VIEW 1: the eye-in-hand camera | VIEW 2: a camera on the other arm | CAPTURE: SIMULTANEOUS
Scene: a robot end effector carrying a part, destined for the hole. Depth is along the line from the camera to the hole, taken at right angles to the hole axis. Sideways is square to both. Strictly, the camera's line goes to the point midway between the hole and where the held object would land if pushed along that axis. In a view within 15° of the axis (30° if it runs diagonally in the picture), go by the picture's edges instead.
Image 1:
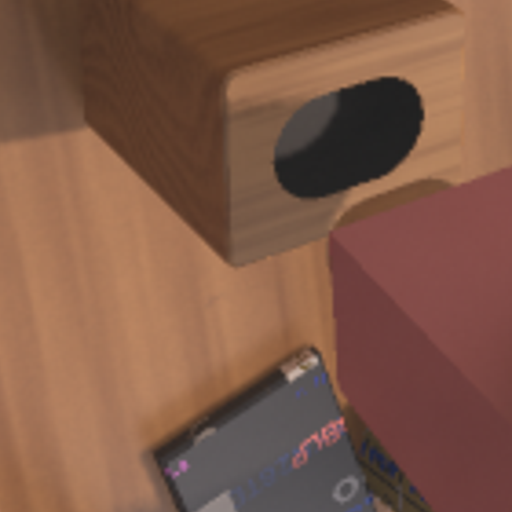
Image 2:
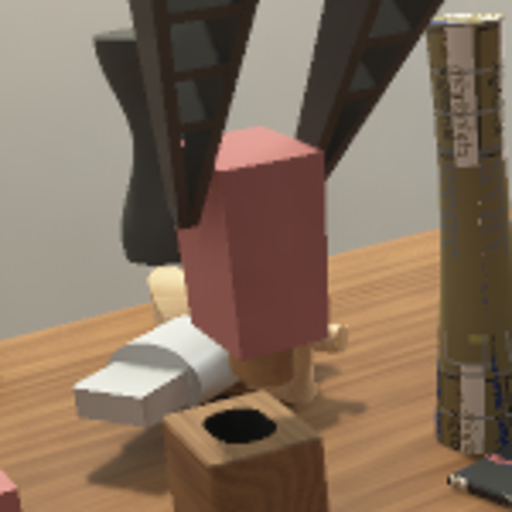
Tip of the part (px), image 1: (393, 229)
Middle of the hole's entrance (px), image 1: (350, 137)
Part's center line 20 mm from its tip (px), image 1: (508, 339)
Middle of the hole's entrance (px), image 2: (239, 425)
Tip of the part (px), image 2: (262, 372)
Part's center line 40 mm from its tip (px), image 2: (242, 151)
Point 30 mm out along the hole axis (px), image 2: (220, 263)
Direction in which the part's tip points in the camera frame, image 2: [0.06, 0.93, 0.36]
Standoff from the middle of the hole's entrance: 0.9 cm
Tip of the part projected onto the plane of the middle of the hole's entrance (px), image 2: (268, 419)
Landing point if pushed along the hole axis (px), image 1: (343, 186)

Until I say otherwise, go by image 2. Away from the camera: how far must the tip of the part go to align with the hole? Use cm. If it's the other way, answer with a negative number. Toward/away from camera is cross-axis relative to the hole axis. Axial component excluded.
-0.1

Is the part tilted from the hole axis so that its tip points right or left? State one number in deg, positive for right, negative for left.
-1

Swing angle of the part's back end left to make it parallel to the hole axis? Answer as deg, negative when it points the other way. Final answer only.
1

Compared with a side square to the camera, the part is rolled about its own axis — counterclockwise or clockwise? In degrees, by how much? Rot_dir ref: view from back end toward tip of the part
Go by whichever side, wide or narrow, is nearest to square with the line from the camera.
Counterclockwise, 24°

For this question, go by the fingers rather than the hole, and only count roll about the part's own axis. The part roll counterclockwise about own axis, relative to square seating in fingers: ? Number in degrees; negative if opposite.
0

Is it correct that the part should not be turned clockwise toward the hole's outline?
No

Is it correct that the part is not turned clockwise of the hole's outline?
Yes

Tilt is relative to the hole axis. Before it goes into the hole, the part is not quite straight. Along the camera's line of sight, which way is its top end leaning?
Toward the camera

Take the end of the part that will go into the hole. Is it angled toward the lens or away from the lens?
Away from the lens

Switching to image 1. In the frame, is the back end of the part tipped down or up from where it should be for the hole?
down

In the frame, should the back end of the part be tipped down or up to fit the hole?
up
